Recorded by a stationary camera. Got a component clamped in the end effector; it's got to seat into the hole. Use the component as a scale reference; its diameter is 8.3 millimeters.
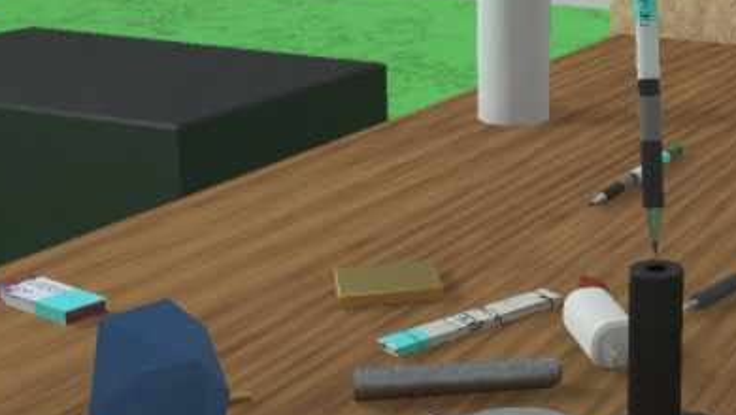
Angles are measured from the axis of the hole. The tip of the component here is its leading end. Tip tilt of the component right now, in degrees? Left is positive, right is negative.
-3°
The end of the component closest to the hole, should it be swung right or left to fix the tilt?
It should be swung left.
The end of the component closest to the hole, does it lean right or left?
It leans right.
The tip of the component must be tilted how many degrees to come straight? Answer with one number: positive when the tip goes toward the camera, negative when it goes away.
-11°
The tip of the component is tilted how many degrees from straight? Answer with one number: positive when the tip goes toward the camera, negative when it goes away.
+11°
